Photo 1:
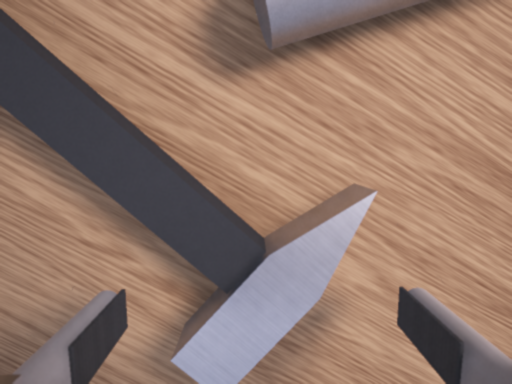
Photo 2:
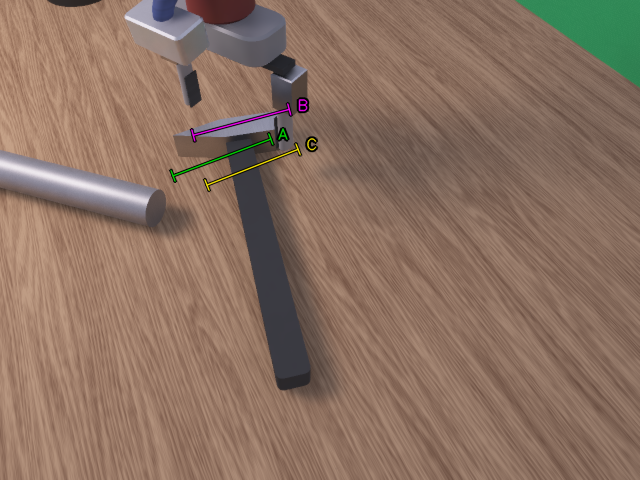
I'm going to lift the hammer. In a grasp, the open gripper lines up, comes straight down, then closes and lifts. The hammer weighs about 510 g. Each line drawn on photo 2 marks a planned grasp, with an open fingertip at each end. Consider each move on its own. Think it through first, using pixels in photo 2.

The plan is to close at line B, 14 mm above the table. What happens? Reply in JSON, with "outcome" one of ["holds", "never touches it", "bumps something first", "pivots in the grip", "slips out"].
Open fingertips: (193, 135) and (289, 109)
Way in: a finger hits the hammer at (192, 129).
Answer: {"outcome": "bumps something first"}

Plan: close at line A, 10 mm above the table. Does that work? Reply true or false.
Open fingertips: (173, 175) and (270, 139)
Way in: a finger hits the hammer at (273, 130).
Answer: false
